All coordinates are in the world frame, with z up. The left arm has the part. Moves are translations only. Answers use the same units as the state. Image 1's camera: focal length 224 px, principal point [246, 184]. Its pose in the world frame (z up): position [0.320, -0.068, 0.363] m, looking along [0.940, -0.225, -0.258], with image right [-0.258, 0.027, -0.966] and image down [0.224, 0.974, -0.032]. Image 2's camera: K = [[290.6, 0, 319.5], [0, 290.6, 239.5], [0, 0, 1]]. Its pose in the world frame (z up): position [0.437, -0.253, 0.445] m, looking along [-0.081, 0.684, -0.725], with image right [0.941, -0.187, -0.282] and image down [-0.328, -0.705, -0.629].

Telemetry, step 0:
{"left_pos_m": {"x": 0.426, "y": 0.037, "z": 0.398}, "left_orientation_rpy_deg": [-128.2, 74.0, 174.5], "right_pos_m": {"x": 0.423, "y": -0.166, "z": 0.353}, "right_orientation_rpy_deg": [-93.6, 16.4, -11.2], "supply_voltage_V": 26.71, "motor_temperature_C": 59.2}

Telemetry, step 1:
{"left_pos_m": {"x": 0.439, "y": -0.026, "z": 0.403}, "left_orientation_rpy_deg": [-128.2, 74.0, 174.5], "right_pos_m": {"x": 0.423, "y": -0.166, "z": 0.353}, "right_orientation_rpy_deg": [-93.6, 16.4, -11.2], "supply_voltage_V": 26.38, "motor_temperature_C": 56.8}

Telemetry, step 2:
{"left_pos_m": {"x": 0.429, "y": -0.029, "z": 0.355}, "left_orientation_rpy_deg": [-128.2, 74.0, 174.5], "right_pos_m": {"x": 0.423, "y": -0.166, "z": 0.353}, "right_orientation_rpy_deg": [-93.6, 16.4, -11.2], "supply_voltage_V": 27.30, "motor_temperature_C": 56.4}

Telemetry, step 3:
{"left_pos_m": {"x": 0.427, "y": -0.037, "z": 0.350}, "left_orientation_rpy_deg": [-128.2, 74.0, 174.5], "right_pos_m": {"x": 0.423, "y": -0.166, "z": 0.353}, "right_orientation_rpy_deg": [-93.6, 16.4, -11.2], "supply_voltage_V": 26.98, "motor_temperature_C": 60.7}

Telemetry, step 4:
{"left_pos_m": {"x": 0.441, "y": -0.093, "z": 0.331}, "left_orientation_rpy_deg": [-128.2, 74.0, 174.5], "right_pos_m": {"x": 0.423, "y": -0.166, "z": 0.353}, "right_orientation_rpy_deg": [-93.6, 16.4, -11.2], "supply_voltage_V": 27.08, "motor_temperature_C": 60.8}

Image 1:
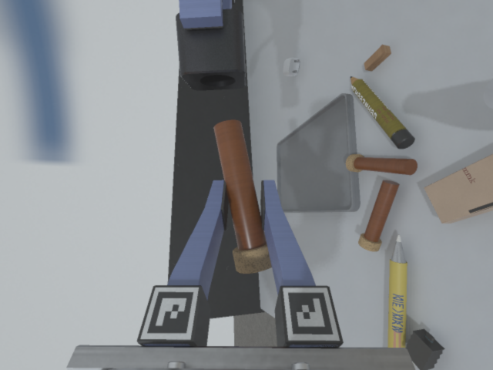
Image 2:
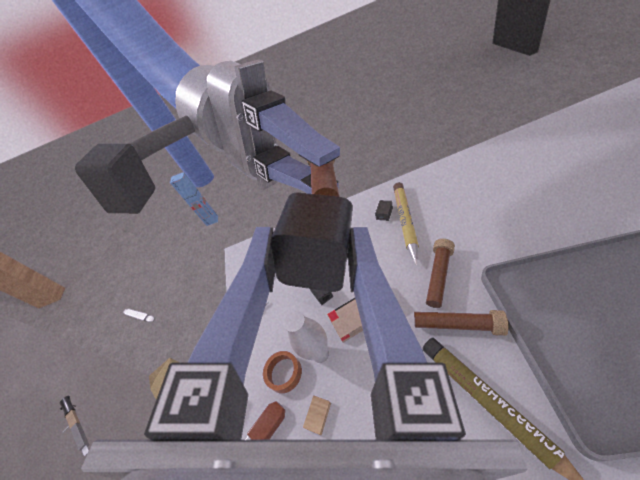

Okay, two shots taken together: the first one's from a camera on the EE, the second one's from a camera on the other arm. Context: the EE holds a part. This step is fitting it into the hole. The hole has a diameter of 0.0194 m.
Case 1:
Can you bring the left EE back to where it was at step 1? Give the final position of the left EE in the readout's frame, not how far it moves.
{"x": 0.439, "y": -0.026, "z": 0.403}
